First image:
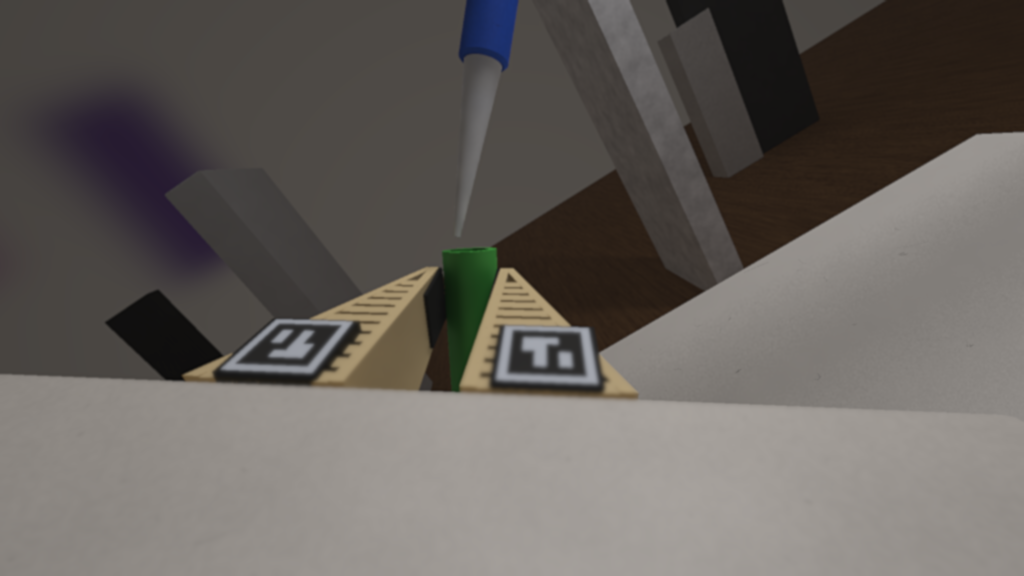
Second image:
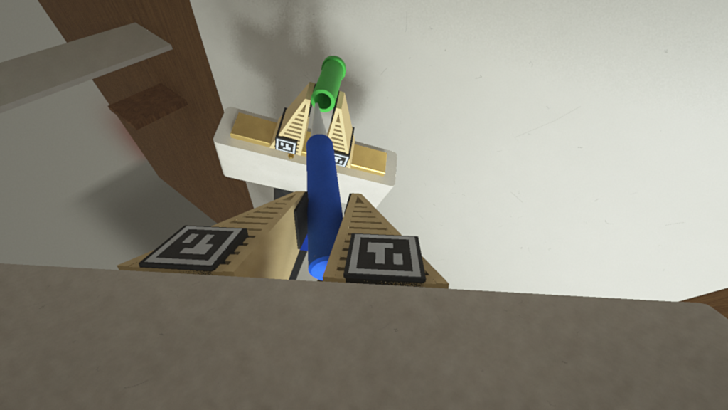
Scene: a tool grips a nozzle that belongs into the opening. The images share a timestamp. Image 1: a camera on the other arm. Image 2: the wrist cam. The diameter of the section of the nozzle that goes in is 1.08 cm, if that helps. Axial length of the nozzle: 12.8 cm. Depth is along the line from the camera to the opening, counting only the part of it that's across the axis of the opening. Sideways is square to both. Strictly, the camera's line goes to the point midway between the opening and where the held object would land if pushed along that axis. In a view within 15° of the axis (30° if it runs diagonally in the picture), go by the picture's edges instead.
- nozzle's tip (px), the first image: [456, 236]
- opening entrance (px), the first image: [469, 249]
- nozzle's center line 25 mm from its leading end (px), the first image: [469, 150]
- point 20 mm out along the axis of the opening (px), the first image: [465, 179]
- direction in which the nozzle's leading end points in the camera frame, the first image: [-0.16, 0.98, 0.08]
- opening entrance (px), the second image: [322, 101]
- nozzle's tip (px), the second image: [316, 104]
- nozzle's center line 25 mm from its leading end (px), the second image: [318, 122]
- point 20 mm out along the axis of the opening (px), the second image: [317, 116]
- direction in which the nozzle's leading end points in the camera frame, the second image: [-0.15, -0.69, 0.71]
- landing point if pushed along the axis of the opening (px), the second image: [317, 101]
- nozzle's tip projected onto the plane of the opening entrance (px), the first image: [457, 250]
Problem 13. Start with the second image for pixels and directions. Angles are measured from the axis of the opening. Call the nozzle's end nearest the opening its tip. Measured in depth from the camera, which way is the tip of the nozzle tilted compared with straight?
Away from the camera
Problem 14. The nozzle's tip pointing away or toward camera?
away
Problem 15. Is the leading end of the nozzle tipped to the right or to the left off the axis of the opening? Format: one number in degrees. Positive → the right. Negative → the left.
-10
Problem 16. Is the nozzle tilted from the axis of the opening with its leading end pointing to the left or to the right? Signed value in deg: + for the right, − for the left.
-10
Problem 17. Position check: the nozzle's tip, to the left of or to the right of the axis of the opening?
left
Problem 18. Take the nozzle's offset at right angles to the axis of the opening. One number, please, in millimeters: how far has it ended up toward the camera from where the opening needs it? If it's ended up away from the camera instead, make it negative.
-1.6 mm
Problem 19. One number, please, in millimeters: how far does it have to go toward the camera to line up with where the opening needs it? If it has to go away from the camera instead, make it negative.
+1.6 mm
